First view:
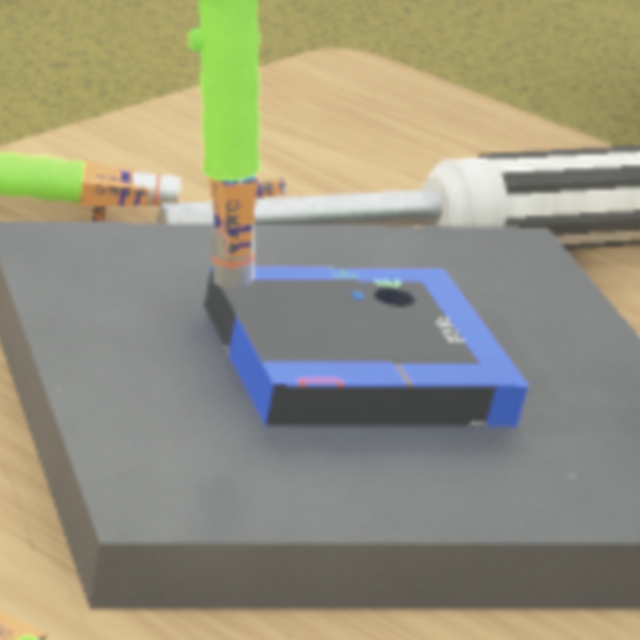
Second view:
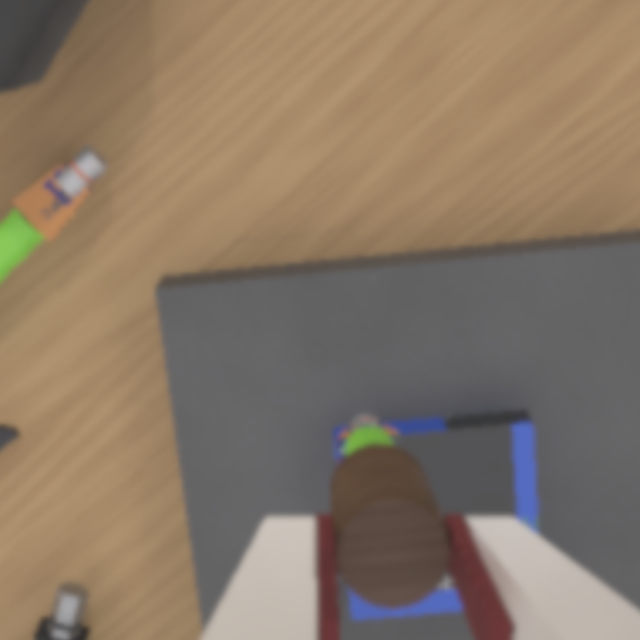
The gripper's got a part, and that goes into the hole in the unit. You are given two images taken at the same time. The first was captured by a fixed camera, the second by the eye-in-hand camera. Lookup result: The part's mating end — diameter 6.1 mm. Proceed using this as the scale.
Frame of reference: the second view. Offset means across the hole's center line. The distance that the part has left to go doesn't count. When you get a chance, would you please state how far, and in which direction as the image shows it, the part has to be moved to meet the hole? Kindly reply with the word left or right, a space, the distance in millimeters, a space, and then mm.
right 17 mm

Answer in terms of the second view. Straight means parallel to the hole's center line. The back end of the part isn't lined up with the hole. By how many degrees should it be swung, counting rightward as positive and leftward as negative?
-2°

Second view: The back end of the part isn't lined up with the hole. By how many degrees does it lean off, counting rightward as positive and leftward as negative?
+2°

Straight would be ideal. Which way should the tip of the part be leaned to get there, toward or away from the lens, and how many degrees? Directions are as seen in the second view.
Toward the lens, 10°

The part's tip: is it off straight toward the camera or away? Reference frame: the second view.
Away, by 10°.

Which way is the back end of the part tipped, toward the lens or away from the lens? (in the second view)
Toward the lens

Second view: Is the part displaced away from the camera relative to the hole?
No
